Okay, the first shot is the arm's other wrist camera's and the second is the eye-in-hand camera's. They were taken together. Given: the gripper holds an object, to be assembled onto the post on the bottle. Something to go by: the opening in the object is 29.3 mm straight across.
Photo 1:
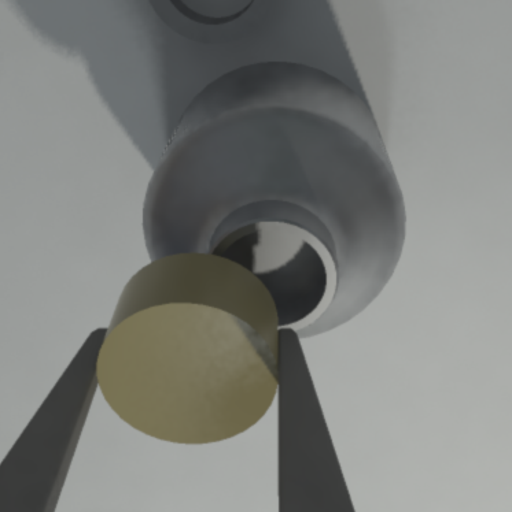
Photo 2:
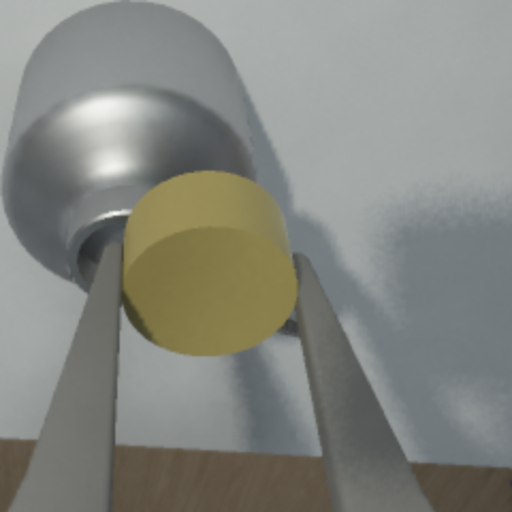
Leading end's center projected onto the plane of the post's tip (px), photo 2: (203, 233)
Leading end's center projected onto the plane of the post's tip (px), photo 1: (198, 316)
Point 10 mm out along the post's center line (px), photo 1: (269, 306)
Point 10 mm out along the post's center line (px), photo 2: (129, 293)
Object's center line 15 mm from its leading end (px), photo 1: (189, 366)
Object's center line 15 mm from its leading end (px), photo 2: (208, 285)
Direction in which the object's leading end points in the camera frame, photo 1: [0.00, -0.48, 0.88]
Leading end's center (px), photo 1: (197, 321)
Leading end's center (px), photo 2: (204, 238)
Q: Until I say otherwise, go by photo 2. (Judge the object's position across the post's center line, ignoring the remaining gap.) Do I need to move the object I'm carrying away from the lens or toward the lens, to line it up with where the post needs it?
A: I need to move it away from the lens.
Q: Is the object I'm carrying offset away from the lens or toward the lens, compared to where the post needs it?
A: It's offset toward the lens.
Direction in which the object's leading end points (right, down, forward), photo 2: [0.03, -0.70, 0.72]
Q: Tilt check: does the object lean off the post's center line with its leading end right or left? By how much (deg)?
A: Right, 1.0°
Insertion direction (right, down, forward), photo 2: [0.01, -0.72, 0.70]
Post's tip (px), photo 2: (129, 262)
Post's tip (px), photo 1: (270, 280)
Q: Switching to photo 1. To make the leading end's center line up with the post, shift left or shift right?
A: Right
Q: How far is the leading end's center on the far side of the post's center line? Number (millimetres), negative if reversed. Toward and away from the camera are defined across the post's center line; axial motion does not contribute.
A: 12
